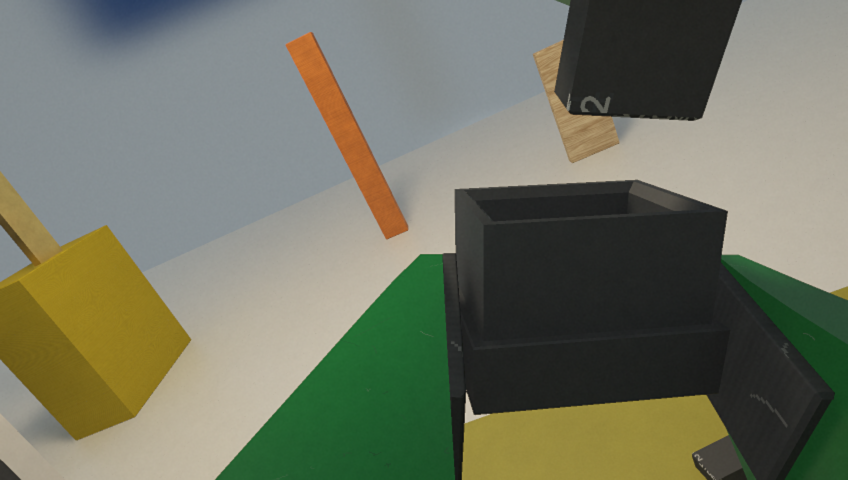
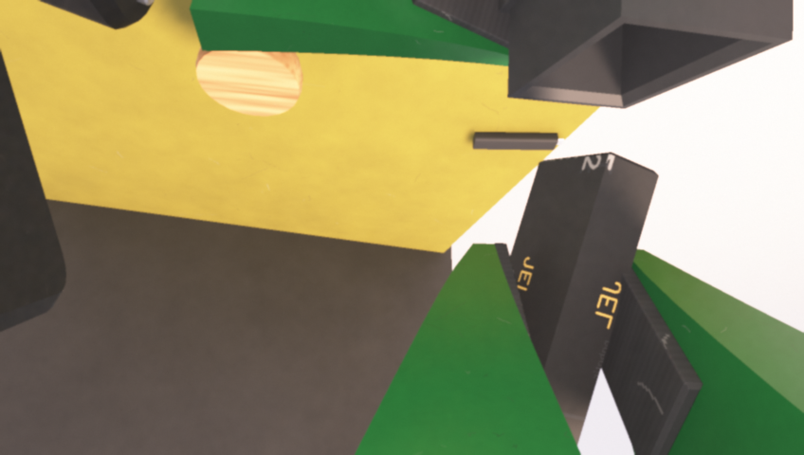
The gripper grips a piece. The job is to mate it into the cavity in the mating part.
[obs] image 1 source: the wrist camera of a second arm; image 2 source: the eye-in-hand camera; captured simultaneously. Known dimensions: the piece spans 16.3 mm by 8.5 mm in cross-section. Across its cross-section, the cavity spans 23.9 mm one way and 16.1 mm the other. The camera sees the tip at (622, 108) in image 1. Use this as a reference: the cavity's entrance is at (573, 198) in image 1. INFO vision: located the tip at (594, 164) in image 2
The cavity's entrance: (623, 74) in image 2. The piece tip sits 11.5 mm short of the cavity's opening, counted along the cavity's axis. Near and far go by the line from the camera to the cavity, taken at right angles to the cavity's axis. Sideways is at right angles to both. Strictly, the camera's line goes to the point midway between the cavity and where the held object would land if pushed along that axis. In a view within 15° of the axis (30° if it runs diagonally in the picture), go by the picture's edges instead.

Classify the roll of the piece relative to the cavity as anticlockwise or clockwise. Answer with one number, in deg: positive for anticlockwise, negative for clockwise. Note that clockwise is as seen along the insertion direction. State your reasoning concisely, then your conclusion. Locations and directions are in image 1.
Across its tip, its midline runs from (564, 105) to (681, 111)
Matched to the cavity, that would run from (566, 107) to (678, 109)
So it's rolled about 7° clockwise
=> -7
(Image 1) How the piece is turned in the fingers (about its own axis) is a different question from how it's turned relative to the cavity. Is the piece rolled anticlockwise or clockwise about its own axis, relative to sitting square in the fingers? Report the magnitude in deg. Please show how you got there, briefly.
Across its tip, its midline runs from (564, 105) to (681, 111)
Square in the fingers, that would run from (572, 111) to (670, 105)
So it's rolled about 20° clockwise
=> clockwise, 20°
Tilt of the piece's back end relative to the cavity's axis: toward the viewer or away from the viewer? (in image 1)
toward
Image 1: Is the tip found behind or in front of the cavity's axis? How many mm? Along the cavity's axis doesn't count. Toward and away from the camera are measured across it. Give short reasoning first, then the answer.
Image 1: tip at (622, 108), cavity at (573, 198)
Image 2: tip at (594, 164), cavity at (623, 74)
Let g be the gap along the axis, d the offset away from image 1's camera, and s the offset to the right in image 1
s ≈ 5.5 mm
In image 1 it looks 11.7 mm out along the axis: 0.98 g + 0.21 d - 0.01 s = 11.7
In image 2 it looks -3.6 mm across the axis (right is positive): 0.51 d - 0.86 s = -3.6
Solving: g = 11.5 mm, d = 2.2 mm
=> behind, 2.2 mm
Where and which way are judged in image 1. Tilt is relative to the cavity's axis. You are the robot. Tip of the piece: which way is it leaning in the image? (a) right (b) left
b
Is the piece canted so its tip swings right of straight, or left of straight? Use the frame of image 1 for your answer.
Left
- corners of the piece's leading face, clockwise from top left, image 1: (558, 97), (670, 103), (693, 121), (570, 114)
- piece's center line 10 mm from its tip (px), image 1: (644, 25)
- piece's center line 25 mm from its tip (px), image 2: (545, 326)
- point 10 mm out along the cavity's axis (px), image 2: (621, 146)
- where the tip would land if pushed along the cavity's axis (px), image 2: (596, 87)
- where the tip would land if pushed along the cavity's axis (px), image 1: (616, 196)
